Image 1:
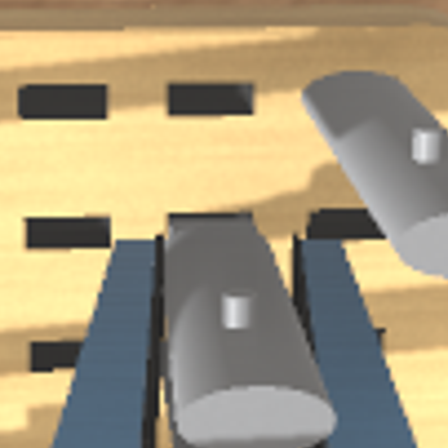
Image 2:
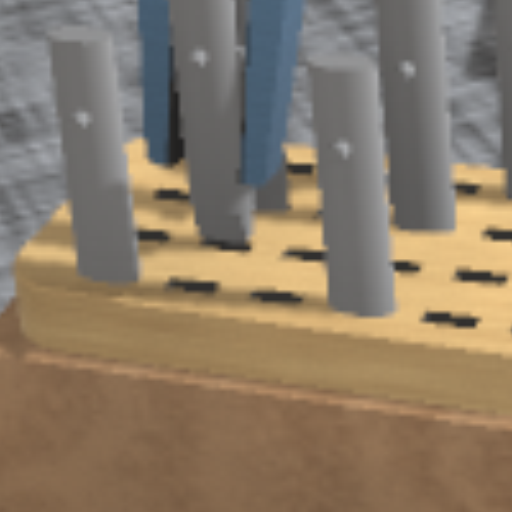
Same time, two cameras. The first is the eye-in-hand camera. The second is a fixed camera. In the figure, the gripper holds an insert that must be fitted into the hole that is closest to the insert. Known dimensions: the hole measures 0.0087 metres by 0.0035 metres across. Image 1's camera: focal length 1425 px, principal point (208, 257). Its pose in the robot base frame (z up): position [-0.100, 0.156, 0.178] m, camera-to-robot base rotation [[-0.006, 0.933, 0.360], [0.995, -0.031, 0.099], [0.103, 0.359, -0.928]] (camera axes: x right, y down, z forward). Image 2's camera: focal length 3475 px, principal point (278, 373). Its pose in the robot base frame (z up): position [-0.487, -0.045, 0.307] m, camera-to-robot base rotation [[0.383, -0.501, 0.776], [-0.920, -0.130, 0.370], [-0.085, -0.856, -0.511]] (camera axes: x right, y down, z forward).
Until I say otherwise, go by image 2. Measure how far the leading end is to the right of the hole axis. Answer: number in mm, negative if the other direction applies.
0.0
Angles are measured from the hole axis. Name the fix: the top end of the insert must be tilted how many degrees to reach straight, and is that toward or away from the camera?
5 degrees away from the camera
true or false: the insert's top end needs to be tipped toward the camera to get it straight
false
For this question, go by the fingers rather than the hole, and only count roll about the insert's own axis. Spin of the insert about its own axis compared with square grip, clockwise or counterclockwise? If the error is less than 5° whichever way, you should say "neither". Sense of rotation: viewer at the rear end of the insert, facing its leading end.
neither
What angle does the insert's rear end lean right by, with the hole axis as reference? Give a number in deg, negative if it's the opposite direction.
0
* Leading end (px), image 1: (211, 234)
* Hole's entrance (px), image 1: (209, 229)
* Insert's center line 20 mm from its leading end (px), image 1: (226, 296)
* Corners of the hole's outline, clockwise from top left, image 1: (166, 213), (252, 211), (251, 243), (166, 246)
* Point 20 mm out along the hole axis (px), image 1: (233, 306)
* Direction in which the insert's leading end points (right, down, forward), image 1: [-0.06, -0.28, 0.96]
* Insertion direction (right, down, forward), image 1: [-0.10, -0.36, 0.93]
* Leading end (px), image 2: (225, 235)
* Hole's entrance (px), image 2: (226, 244)
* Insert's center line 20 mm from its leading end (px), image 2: (214, 128)
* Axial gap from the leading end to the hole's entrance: 1.7 mm
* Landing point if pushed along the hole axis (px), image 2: (226, 245)
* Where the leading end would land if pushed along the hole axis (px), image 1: (209, 228)
